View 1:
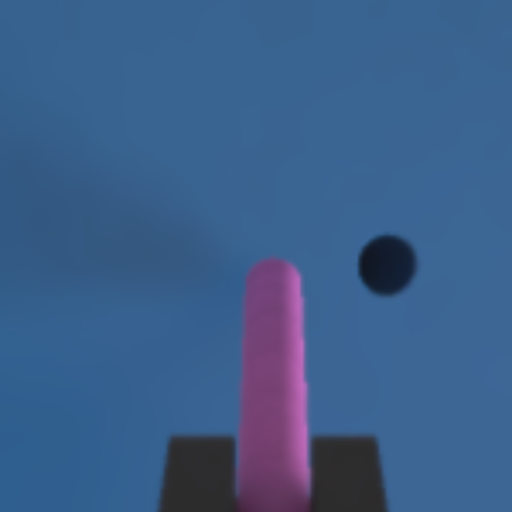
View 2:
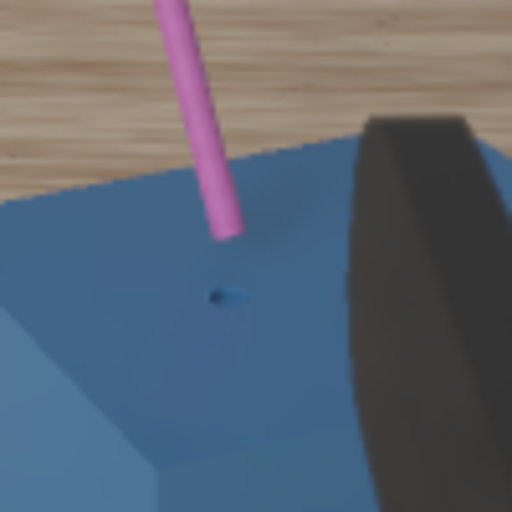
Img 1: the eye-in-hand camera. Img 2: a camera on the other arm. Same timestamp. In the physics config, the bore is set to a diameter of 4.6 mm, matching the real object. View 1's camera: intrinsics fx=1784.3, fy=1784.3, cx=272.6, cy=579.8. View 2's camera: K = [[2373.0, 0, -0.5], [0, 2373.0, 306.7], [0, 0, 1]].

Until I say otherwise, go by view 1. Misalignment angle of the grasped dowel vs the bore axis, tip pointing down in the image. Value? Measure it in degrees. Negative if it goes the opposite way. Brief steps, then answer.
Tip at [273, 284]
30 mm back along its center line: [273, 458]
If it were straight, that would be at [390, 302]
The difference has a component of 157.6 px down in the image
At about 17.22 px/mm, that's 157.6 / 17.22 = 9.2 mm
Its rear end leans asin(9.2 / 30) = 18° that way, so its tip points up in the image
Final answer: -18
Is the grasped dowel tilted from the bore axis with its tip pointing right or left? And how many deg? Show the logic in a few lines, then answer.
Tip at [273, 284]
30 mm back along its center line: [273, 458]
If it were straight, that would be at [390, 302]
The difference has a component of 106.7 px left
At about 16.62 px/mm, that's 106.7 / 16.62 = 6.4 mm
Its rear end leans asin(6.4 / 30) = 12° that way, so its tip points right
Final answer: Right, 12°
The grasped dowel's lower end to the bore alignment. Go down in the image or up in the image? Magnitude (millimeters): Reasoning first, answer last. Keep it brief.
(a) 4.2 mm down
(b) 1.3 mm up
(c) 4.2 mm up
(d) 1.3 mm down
Tip at [273, 284], bore at [387, 265]
Gap along the axis ≈ 3.7 mm
Pushed straight in, it lands at [262, 283]
Its miss has a component of 17.4 px down in the image
Scale that way ≈ 13.33 px/mm
Offset = 17.4 / 13.33 = 1.3 mm
Final answer: b
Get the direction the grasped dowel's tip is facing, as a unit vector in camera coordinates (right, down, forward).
[0.00, -0.49, 0.87]
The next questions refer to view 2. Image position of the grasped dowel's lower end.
[229, 233]
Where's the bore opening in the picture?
[228, 296]
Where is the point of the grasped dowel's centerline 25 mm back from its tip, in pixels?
[179, 37]
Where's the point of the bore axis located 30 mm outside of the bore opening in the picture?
[237, 63]
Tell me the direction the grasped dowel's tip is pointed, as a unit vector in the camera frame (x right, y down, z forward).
[0.26, 0.95, 0.18]
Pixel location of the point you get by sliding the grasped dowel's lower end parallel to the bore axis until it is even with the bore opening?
[228, 260]
